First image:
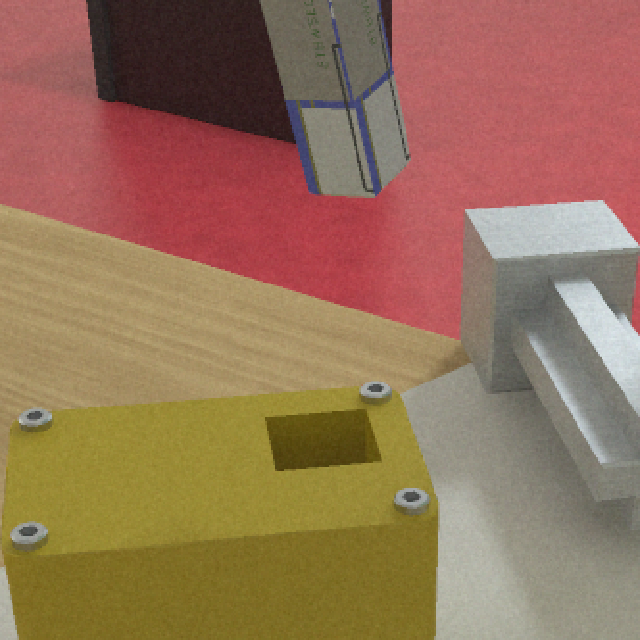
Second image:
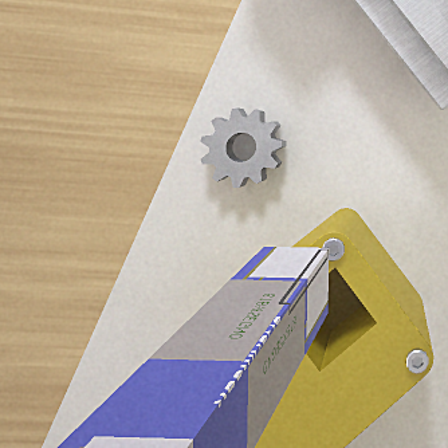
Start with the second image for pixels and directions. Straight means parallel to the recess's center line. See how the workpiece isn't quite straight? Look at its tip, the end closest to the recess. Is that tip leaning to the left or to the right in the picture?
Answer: Right
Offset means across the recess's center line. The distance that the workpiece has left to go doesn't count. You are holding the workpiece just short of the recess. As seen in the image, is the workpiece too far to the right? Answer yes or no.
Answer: No
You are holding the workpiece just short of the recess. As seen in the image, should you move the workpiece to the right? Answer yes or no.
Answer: Yes
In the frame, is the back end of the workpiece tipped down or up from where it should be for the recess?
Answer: down
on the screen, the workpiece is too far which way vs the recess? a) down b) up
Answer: b
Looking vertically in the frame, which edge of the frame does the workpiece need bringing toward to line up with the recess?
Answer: The bottom edge
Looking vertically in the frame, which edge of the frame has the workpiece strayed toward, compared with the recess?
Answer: The top edge
